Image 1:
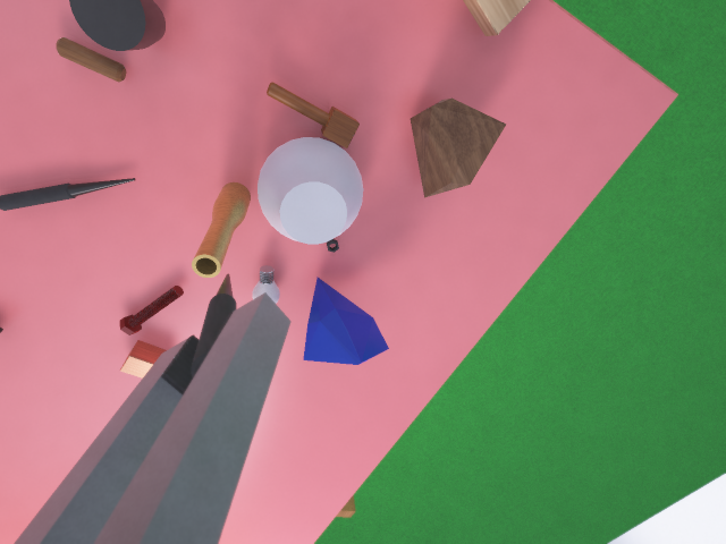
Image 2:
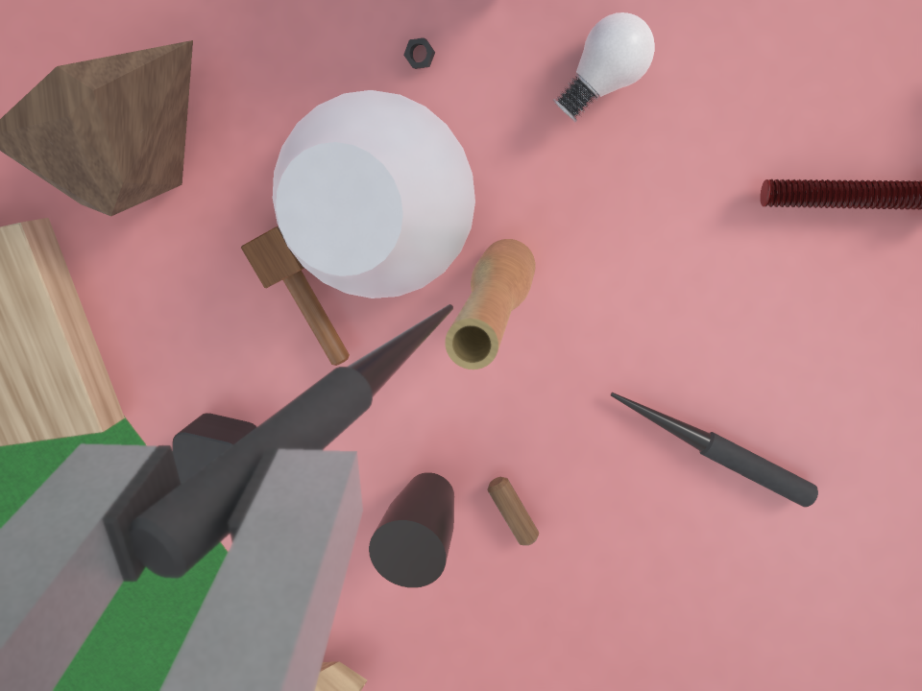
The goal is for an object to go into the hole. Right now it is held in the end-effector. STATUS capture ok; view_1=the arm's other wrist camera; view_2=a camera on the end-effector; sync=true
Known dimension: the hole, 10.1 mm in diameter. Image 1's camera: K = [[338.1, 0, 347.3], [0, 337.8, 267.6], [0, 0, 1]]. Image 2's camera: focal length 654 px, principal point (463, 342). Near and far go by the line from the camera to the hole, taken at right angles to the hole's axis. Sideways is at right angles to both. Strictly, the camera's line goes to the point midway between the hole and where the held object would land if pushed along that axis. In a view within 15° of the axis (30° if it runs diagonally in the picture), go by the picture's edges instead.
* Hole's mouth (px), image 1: (206, 266)
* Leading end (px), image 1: (228, 275)
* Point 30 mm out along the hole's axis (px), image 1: (191, 302)
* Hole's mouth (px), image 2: (471, 344)
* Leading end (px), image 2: (450, 307)
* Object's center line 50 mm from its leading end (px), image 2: (333, 404)
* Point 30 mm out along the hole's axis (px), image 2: (451, 387)
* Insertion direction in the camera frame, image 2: [0.16, -0.31, 0.94]
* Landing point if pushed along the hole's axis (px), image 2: (451, 306)
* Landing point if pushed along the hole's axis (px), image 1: (228, 273)

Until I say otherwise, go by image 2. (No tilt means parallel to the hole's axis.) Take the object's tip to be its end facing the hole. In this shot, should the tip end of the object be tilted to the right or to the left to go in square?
It should be tilted to the left.

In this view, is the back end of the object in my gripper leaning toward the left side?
Yes

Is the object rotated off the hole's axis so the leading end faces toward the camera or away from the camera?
Toward

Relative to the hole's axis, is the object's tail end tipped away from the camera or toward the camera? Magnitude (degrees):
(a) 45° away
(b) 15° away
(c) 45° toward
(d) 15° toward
b

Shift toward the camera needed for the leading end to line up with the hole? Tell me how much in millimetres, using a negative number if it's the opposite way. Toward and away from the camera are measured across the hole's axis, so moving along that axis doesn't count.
-6.4

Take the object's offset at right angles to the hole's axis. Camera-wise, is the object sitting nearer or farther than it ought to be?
nearer
